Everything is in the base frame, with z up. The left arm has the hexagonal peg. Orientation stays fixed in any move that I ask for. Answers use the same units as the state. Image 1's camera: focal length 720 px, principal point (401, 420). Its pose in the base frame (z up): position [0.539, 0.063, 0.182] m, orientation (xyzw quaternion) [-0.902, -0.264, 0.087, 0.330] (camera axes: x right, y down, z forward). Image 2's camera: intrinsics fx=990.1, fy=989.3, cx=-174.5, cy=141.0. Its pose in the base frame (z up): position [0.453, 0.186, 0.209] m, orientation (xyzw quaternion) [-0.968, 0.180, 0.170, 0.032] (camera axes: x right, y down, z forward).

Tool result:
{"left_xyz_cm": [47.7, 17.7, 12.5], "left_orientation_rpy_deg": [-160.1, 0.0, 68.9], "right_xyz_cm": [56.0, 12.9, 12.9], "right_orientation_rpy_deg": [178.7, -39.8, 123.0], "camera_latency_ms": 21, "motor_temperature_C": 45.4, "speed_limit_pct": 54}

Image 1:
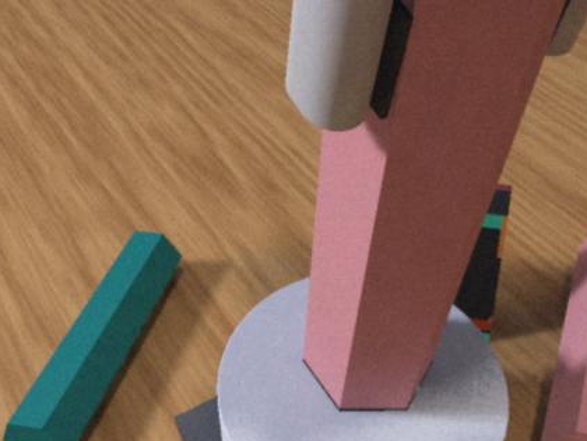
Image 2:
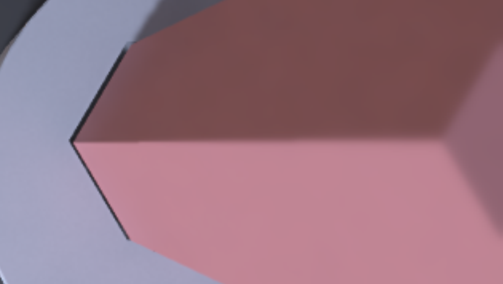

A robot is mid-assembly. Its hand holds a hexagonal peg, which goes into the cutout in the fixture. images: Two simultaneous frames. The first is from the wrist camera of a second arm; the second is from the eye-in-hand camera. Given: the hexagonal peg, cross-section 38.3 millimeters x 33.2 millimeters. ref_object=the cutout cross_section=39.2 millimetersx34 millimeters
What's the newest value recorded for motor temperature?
45.4 C
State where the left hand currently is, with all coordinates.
[47.7, 17.7, 12.5]
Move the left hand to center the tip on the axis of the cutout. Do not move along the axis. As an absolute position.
[47.7, 17.7, 12.5]
